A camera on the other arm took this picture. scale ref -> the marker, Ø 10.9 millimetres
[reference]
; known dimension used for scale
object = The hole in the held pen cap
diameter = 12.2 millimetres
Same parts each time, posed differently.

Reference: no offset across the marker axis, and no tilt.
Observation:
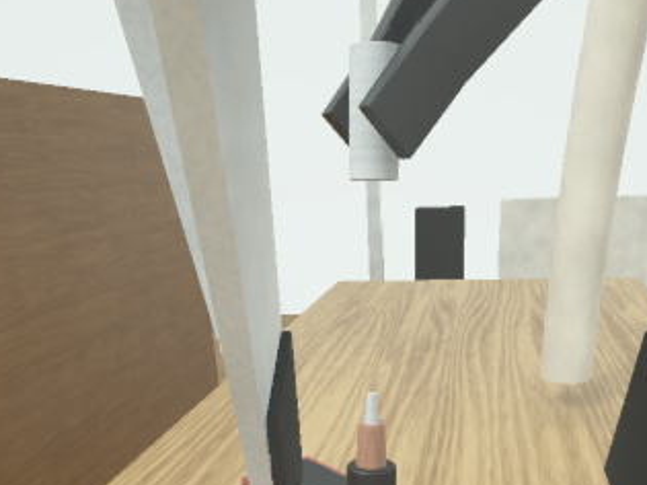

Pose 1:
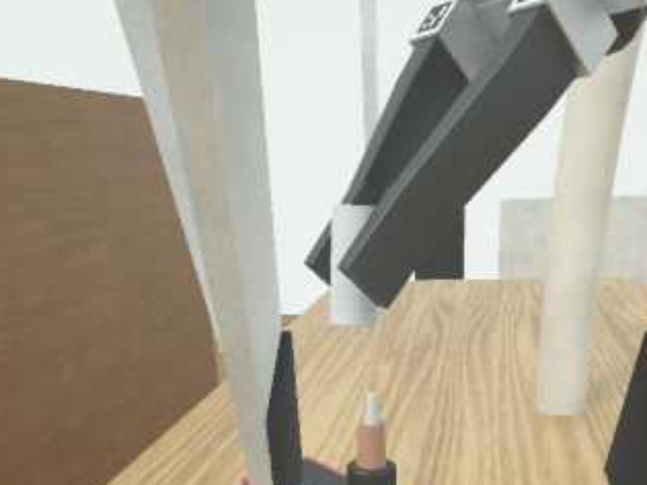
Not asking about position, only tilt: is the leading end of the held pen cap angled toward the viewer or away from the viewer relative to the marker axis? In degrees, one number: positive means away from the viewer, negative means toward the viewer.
-3

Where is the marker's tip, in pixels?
(372, 393)

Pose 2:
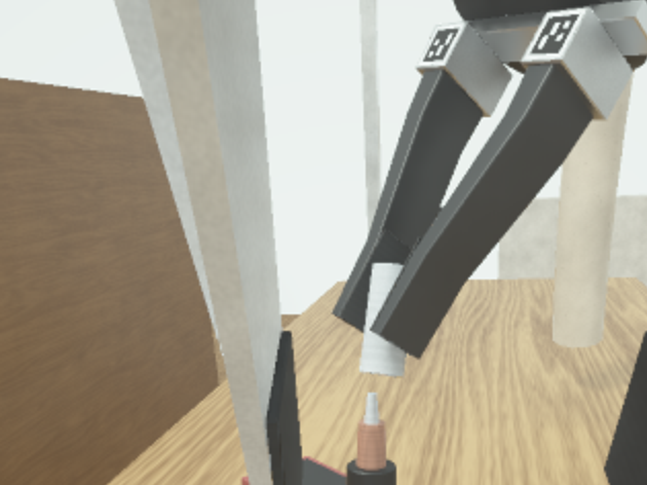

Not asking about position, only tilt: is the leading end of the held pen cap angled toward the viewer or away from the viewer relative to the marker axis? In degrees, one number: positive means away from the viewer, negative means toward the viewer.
-13

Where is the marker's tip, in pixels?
(372, 393)

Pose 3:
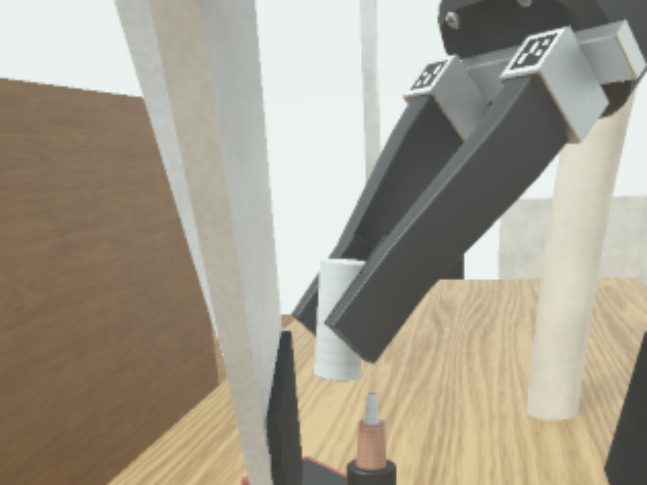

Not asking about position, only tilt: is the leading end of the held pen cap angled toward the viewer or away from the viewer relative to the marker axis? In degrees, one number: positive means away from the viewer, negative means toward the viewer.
1

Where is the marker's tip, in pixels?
(372, 393)
